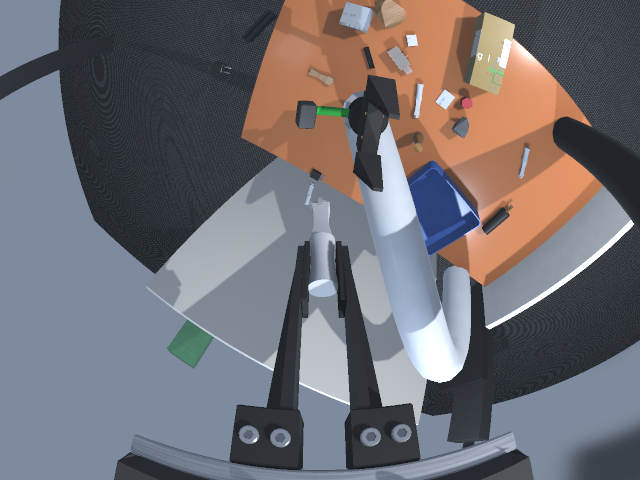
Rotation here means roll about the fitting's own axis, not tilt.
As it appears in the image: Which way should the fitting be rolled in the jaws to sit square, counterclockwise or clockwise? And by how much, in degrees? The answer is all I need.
Clockwise, 6°
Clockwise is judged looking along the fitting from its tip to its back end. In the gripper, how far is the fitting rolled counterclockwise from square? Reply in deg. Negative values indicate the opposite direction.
-6
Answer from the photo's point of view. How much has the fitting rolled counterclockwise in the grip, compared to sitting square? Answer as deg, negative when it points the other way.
6
